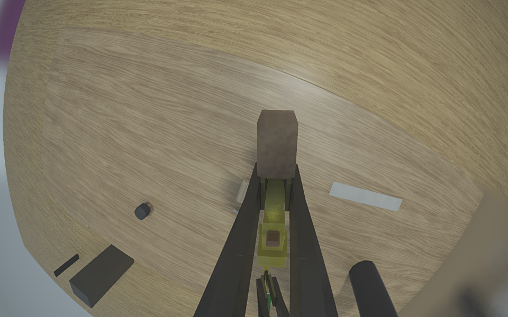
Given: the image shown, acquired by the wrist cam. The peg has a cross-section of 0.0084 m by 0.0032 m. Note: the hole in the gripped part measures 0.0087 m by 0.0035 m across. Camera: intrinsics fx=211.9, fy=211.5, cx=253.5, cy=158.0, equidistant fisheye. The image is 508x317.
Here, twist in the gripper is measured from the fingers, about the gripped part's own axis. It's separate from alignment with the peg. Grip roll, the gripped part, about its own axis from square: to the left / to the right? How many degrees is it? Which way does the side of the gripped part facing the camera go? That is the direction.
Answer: 0.0°

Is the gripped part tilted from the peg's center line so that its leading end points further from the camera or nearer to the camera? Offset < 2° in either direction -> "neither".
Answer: neither

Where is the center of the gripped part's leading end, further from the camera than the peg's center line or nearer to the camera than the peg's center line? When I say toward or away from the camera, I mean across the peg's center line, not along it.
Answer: Nearer

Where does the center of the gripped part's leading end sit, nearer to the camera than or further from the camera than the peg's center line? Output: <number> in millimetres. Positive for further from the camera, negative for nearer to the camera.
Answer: -10

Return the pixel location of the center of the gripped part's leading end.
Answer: (272, 253)

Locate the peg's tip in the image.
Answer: (266, 265)

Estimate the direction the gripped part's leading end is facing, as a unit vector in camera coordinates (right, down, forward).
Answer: [0.02, 0.91, 0.42]

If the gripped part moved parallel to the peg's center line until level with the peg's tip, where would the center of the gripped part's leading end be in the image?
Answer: (270, 277)

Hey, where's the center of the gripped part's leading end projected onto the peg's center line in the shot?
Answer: (267, 240)

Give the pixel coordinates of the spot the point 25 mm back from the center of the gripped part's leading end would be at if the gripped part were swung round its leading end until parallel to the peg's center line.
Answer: (274, 220)
